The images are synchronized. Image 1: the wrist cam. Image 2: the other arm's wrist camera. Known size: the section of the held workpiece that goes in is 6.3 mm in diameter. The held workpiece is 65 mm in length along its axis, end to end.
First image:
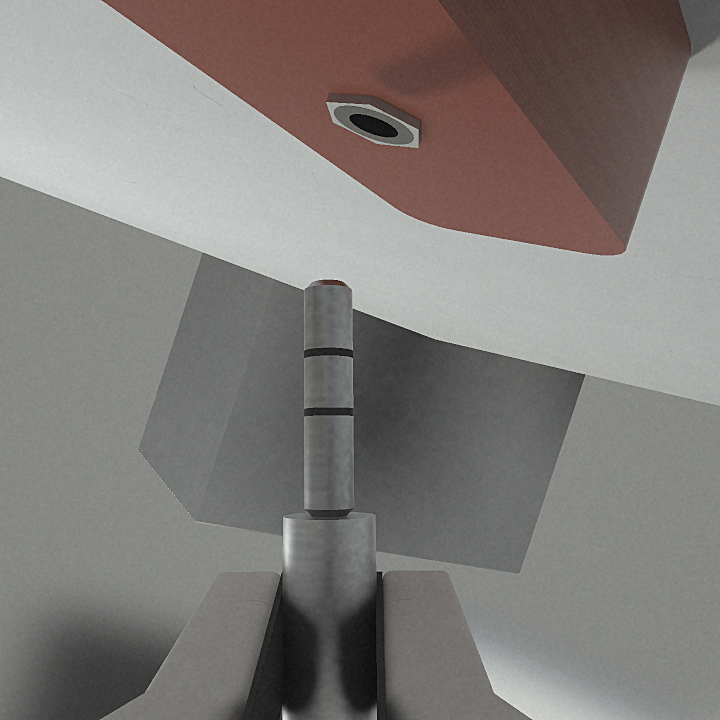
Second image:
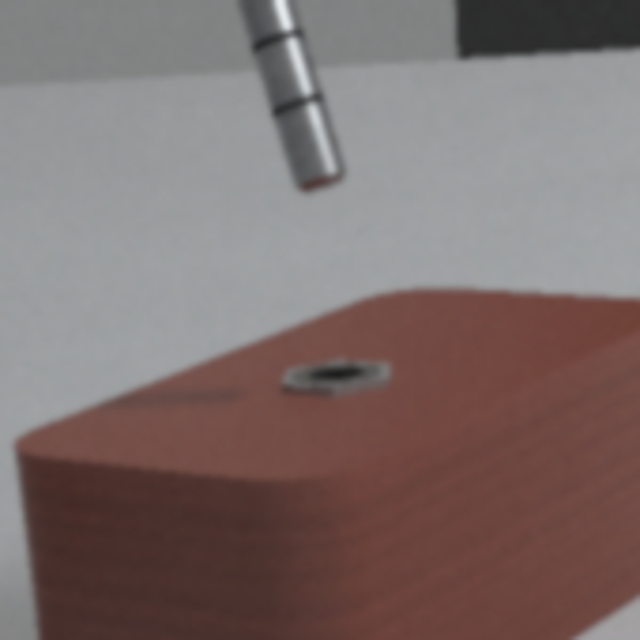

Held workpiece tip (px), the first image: (328, 283)
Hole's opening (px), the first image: (373, 125)
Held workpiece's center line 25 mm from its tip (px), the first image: (329, 475)
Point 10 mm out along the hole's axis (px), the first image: (349, 198)
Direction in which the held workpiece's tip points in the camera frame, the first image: [-0.01, -0.99, 0.12]
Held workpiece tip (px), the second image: (323, 187)
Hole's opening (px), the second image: (336, 373)
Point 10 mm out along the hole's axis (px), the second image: (330, 289)
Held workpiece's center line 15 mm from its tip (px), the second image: (283, 59)
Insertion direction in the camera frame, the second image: [0.08, 0.91, 0.42]
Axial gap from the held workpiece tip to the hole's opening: 21.5 mm
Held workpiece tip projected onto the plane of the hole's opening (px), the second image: (336, 372)
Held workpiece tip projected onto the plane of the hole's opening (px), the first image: (379, 128)
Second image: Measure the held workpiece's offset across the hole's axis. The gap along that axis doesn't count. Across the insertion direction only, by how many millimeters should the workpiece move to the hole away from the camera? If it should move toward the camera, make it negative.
-0.8 mm
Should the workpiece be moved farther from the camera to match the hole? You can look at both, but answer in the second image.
No
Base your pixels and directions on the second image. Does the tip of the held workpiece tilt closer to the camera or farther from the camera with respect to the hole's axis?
Closer
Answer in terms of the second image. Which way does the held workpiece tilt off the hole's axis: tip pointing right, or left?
Right
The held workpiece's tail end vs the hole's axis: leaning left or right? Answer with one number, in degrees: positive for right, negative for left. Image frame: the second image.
-14
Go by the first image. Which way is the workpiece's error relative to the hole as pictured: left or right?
Right
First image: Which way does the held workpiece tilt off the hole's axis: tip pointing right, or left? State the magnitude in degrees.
18° left
